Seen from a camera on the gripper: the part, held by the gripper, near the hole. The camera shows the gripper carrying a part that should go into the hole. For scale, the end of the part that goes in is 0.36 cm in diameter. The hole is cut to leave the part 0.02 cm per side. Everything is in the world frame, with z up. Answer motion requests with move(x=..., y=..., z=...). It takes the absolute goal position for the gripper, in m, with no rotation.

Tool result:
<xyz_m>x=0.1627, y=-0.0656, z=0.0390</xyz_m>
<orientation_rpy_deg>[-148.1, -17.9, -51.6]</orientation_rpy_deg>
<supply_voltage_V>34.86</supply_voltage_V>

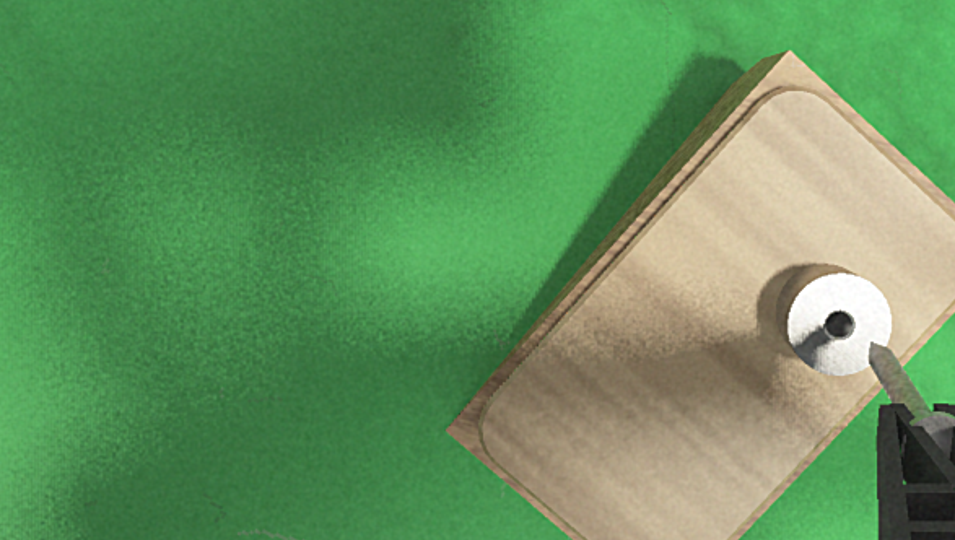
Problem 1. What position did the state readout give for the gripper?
x=0.1627, y=-0.0656, z=0.0390

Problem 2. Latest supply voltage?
34.86 V
